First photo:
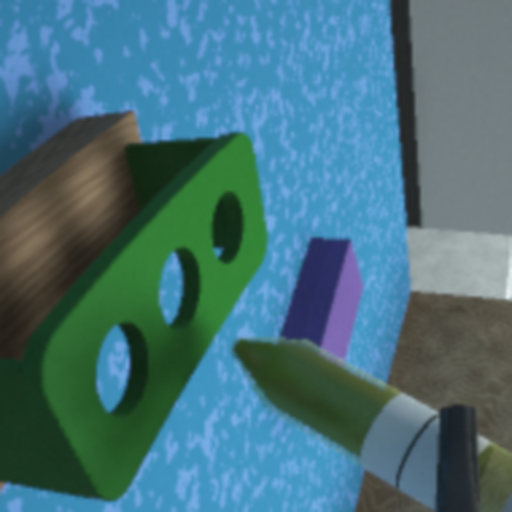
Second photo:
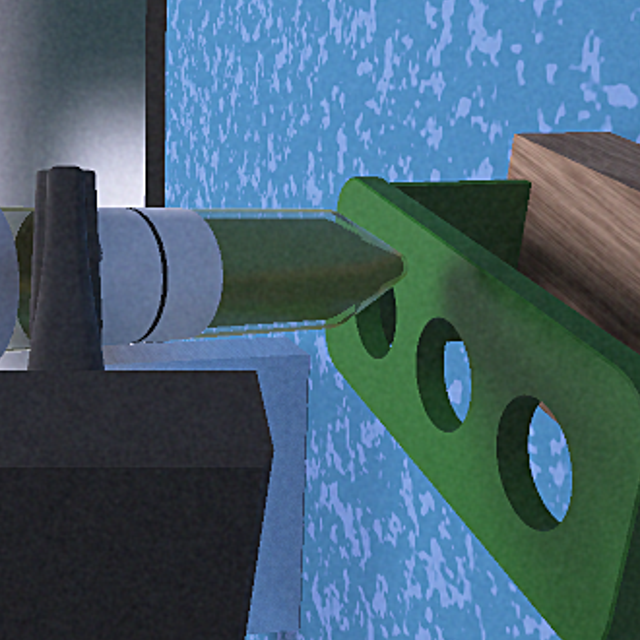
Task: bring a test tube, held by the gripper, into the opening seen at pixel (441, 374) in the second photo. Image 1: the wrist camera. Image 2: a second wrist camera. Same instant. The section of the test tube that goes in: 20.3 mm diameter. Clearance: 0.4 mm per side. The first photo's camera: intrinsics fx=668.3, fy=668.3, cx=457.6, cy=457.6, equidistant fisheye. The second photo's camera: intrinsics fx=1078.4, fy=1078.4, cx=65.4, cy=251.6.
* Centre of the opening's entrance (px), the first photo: (181, 288)
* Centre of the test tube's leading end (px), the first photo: (236, 345)
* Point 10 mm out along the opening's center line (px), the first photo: (216, 289)
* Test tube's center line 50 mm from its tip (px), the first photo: (389, 434)
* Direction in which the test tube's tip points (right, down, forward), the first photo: [-0.85, -0.48, 0.20]
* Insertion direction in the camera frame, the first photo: [-0.99, -0.11, 0.08]
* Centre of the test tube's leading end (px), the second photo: (397, 266)
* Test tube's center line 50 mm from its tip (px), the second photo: (173, 273)
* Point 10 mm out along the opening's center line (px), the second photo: (390, 377)
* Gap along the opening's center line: 9.8 mm
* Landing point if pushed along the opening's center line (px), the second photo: (449, 264)
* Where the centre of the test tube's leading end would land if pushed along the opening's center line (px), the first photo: (204, 343)
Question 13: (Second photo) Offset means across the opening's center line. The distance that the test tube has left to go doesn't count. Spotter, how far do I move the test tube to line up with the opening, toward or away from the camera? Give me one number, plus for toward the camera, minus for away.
-5.8 mm
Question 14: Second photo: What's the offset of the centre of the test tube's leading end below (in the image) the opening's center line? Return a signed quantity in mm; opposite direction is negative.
-19.9
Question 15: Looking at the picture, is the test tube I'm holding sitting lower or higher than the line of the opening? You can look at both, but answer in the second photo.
higher
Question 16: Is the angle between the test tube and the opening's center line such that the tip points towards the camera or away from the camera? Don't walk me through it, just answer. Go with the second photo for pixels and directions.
Away
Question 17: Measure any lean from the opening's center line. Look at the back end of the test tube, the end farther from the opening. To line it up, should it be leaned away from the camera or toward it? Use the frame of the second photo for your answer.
Away
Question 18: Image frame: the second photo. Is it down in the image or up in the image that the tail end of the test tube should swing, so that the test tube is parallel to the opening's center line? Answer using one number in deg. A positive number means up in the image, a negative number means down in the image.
+1
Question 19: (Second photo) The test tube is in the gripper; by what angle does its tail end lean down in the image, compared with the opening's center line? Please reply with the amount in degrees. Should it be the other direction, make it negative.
+1
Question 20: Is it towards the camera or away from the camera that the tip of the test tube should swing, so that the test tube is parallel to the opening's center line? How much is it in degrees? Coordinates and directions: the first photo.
Towards, 12 degrees
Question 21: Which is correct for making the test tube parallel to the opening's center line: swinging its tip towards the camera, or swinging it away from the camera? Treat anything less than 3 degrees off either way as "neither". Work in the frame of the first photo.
Towards
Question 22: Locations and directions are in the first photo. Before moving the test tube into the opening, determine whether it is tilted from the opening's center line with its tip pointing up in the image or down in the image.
Up
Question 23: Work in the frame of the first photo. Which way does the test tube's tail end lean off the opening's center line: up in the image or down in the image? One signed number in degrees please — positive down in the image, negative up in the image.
+21
